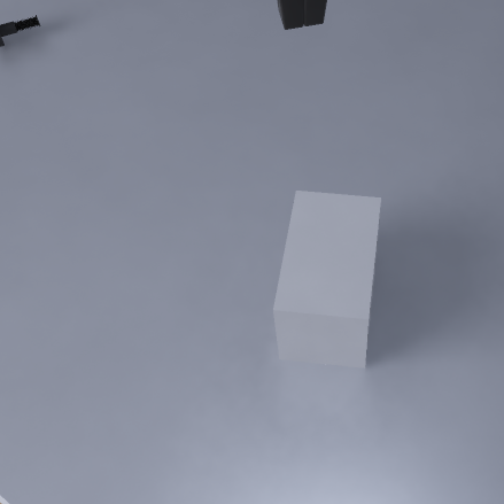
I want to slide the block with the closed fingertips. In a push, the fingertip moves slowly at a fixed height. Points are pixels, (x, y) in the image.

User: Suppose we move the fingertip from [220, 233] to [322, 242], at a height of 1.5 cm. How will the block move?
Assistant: It slides, and turns clockwise by about 40° (seen from above).
